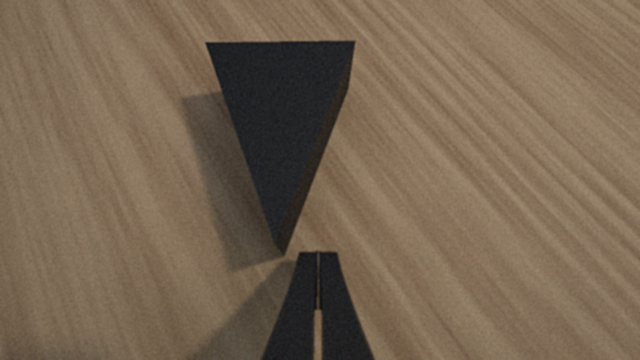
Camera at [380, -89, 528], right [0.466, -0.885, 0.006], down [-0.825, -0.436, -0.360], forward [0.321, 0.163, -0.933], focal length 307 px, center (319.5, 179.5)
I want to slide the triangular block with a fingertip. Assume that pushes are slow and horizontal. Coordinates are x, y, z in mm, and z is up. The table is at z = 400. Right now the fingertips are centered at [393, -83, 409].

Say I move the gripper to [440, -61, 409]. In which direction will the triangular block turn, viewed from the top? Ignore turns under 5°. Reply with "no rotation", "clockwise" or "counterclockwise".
no rotation

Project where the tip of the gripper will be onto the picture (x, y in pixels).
[325, 134]
